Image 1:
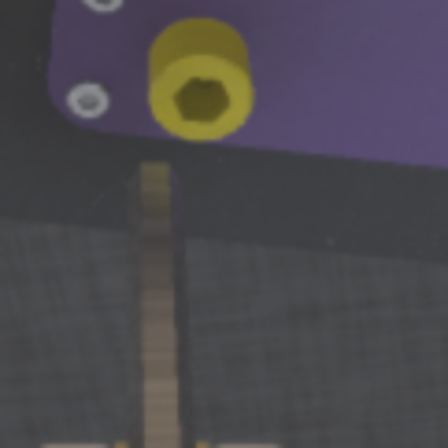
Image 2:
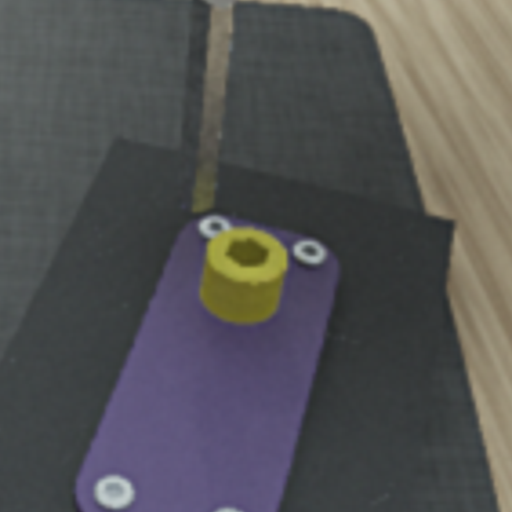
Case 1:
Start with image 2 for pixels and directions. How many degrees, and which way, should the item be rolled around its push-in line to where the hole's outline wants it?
7.3° clockwise.
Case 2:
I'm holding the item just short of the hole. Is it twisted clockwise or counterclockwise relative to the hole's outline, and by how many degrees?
Counterclockwise, 7.3 degrees.
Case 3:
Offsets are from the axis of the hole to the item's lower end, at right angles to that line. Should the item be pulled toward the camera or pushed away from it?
pulled
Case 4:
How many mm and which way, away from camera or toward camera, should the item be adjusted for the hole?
5 mm toward the camera.
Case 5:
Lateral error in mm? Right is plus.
-9 mm
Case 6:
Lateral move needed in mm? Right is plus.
9 mm
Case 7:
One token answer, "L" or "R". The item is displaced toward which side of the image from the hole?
L
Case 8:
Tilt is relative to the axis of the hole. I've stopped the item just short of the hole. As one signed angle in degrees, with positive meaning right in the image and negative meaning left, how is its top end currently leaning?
-2.1°
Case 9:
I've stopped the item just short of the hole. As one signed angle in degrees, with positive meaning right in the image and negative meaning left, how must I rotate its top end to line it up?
2.1°
